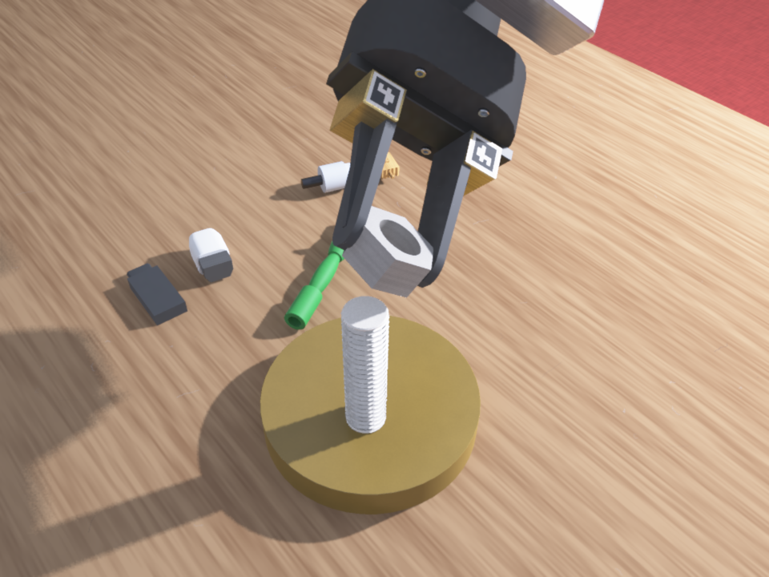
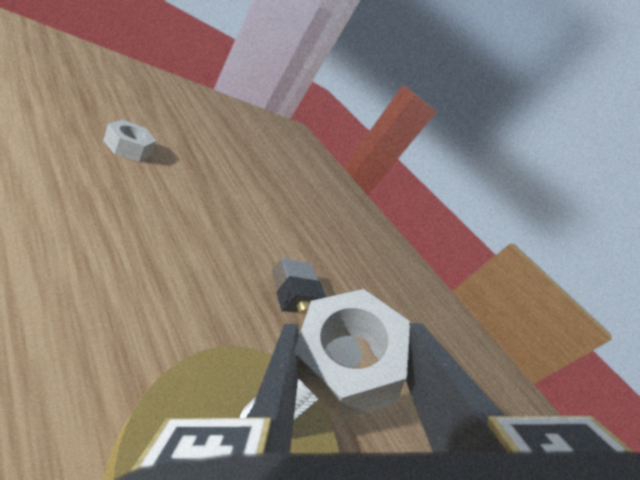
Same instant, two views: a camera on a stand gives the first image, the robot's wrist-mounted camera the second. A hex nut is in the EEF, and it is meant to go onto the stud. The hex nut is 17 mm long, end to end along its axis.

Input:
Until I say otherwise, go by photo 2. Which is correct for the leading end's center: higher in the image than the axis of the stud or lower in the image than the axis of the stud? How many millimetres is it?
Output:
6.7 mm lower
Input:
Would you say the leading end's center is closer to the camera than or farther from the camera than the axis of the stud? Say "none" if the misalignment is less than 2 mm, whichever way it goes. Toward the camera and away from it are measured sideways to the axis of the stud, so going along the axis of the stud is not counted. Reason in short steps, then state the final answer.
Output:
Photo 2: leading end at (350, 363), stud at (342, 344)
Photo 1: leading end at (377, 266), stud at (365, 311)
Let g be the gap along the axis, d the offset away from photo 2's camera, and s the offset downward in photo 2
s ≈ 6.7 mm
In photo 2 it looks -1.9 mm out along the axis: 0.78 g + 0.63 d - 0.02 s = -1.9
In photo 1 it looks 19.0 mm out along the axis: 0.68 g - 0.55 d + 0.48 s = 19.0
Solving: g = 10.5 mm, d = -15.8 mm
Answer: Closer
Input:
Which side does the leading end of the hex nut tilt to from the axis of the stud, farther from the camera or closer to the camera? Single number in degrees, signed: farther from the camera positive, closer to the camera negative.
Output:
29
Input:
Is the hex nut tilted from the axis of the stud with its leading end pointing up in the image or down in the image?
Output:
Down
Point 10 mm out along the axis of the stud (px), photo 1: (364, 294)
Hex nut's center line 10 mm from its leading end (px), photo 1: (390, 249)
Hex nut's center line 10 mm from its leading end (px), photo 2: (352, 348)
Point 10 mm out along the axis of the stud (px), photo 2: (358, 330)
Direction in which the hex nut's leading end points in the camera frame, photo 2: [0.00, 0.75, 0.67]
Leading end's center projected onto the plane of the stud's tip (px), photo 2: (333, 378)
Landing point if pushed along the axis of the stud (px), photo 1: (376, 283)
